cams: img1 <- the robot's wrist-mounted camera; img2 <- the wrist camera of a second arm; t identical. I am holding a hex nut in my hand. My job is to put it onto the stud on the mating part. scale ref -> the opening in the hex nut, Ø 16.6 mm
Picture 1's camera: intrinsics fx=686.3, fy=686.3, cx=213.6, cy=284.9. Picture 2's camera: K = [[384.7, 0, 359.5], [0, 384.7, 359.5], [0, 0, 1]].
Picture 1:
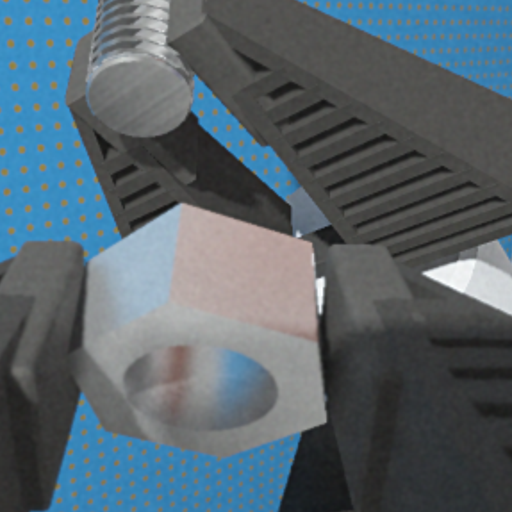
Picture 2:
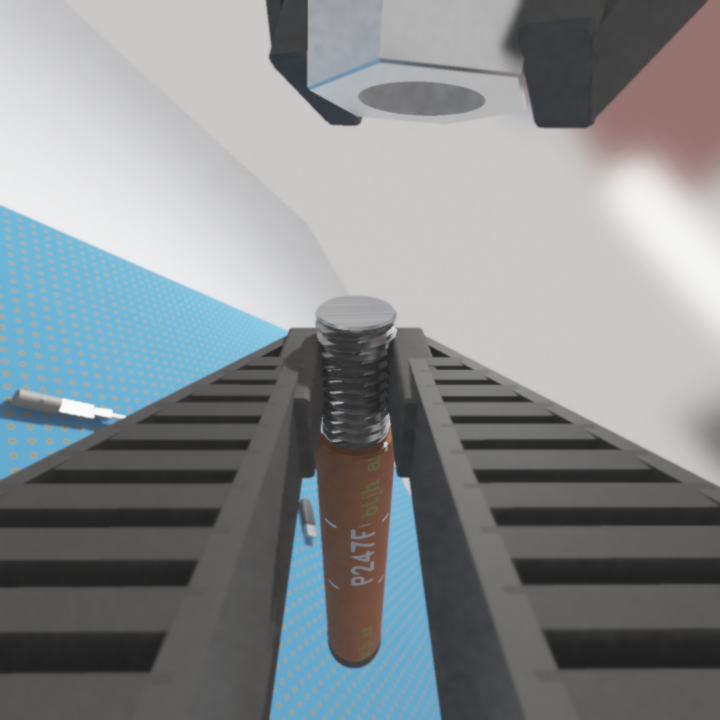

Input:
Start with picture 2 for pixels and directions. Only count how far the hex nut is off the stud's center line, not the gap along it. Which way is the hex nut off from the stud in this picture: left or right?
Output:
right
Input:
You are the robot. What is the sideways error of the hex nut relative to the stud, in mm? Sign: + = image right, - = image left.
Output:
+8.8 mm
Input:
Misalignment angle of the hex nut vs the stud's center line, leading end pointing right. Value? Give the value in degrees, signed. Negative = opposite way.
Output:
-2
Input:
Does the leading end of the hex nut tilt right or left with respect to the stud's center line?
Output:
left
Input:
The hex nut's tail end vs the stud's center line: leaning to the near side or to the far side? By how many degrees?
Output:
10° to the far side
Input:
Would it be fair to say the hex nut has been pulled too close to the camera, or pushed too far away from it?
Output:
pulled
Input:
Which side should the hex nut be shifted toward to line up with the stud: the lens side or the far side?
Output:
the far side
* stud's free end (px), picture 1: [139, 101]
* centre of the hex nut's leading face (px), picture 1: [208, 294]
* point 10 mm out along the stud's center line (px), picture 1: [134, 153]
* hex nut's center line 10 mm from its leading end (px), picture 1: [202, 363]
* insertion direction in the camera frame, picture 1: [0.00, -0.85, 0.53]
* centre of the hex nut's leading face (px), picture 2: [420, 101]
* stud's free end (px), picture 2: [356, 309]
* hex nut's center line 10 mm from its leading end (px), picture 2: [430, 5]
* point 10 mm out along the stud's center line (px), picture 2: [356, 257]
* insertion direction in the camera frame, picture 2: [-0.01, 0.85, 0.52]
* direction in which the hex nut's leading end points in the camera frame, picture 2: [-0.06, 0.93, 0.37]
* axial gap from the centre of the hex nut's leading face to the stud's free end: 32.5 mm
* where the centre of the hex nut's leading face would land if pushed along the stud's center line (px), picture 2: [403, 323]
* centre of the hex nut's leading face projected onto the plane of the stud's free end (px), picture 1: [210, 100]
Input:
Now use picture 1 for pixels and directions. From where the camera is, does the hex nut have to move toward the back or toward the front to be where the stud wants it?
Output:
back
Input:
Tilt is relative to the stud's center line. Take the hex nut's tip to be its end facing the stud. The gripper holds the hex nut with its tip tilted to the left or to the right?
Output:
The tip is tilted to the right.
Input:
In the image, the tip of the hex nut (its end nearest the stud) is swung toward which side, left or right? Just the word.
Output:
right
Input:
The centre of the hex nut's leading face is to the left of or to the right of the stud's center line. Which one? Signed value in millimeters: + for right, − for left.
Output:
10.2
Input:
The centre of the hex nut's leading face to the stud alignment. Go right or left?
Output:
left
